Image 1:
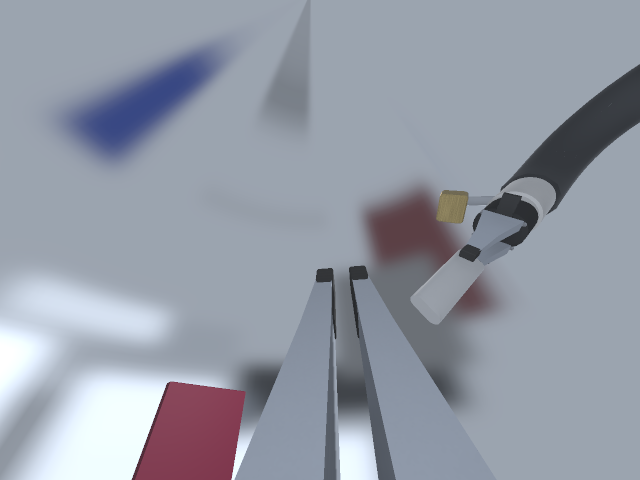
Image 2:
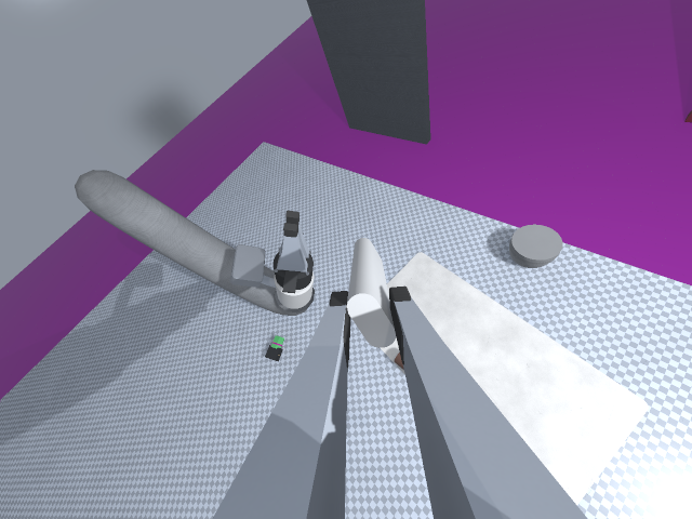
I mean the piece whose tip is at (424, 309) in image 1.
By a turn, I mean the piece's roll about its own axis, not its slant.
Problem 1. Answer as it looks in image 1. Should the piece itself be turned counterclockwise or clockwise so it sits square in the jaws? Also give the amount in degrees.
Counterclockwise, 25°

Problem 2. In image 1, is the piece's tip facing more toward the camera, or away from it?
Toward

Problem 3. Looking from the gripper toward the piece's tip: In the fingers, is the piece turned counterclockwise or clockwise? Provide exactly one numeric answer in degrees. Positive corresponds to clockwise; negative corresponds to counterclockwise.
-25

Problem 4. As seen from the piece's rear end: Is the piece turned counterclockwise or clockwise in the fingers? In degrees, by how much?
Counterclockwise, 25°

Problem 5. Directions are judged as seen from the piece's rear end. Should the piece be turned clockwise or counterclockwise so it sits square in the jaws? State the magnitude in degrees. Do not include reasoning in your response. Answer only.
Clockwise, 25°
